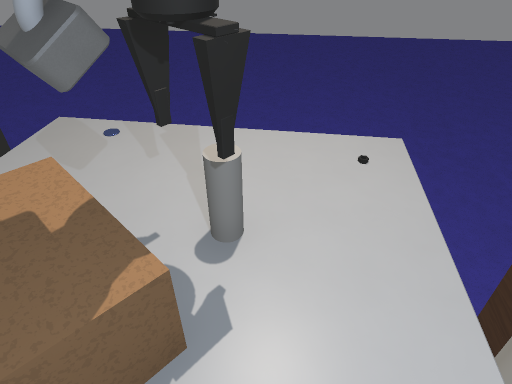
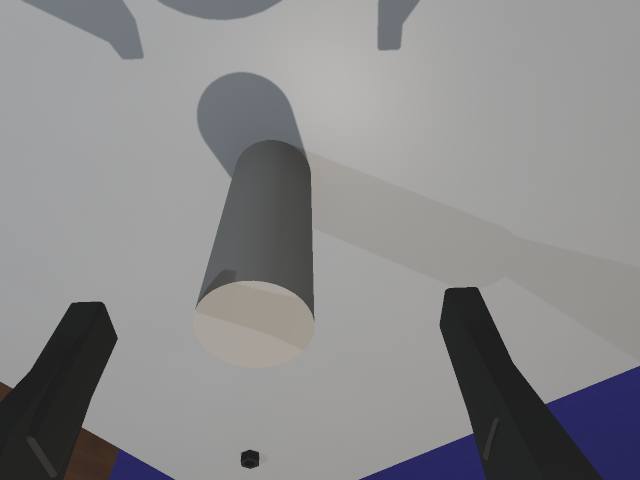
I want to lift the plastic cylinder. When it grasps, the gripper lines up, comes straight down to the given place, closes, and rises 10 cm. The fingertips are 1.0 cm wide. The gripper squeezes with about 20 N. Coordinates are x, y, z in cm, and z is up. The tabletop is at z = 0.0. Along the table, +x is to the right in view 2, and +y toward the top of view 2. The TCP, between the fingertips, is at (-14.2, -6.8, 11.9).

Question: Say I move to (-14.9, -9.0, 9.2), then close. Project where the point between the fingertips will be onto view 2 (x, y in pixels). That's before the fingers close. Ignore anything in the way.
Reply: (263, 306)

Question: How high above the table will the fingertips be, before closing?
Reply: 9.2 cm

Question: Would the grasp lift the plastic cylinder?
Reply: Yes
